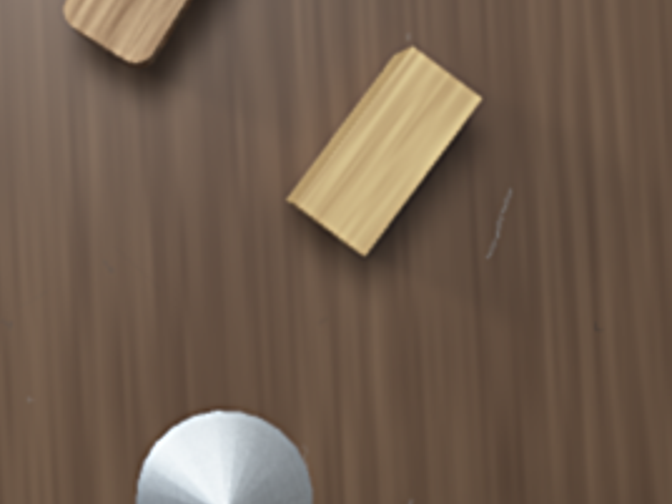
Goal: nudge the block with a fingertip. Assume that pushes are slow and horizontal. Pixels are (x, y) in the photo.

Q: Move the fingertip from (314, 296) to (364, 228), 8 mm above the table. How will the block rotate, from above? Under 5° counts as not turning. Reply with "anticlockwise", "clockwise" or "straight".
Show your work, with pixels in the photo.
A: In the photo, it goes mostly up.
The center of mass is at (380, 151).
The push's line passes right of the center of mass.
Pushing up, right of the center of mass, turns it counterclockwise.
Answer: anticlockwise
